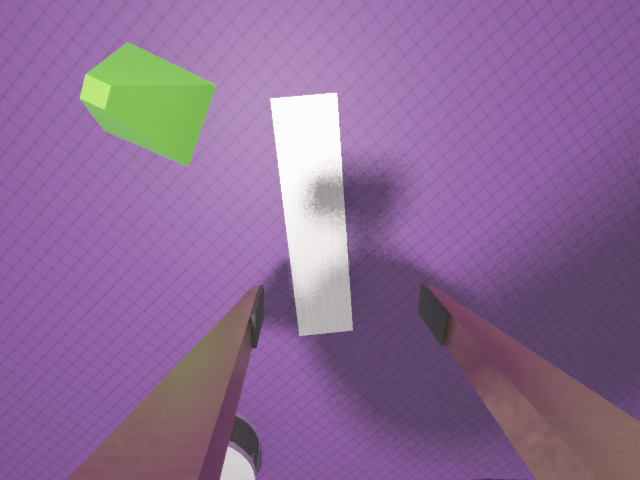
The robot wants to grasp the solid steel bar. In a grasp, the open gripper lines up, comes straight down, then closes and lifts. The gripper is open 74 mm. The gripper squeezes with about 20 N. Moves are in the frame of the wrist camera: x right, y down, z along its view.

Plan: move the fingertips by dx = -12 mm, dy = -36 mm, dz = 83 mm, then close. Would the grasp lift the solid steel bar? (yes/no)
yes

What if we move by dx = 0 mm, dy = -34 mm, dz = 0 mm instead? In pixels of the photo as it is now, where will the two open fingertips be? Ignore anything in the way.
[264, 228] and [418, 228]

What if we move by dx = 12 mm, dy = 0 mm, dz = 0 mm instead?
[289, 299] and [443, 298]
